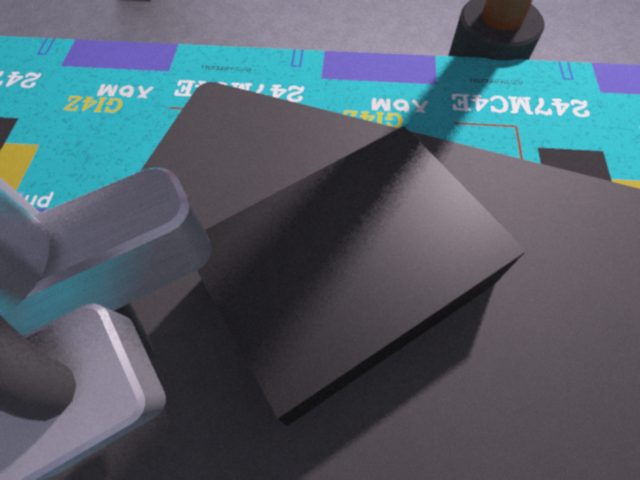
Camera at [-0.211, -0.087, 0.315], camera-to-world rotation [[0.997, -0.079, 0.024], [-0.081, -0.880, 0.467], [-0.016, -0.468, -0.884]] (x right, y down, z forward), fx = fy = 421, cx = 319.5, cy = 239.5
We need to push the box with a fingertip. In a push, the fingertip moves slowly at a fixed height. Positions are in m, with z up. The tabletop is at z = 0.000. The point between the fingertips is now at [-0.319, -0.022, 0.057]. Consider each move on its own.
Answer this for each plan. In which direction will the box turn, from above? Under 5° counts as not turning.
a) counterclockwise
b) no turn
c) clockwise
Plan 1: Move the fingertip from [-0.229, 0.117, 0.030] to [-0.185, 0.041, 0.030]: b
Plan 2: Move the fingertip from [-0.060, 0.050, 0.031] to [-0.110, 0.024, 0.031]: c
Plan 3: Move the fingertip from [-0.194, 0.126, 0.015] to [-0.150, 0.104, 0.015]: c
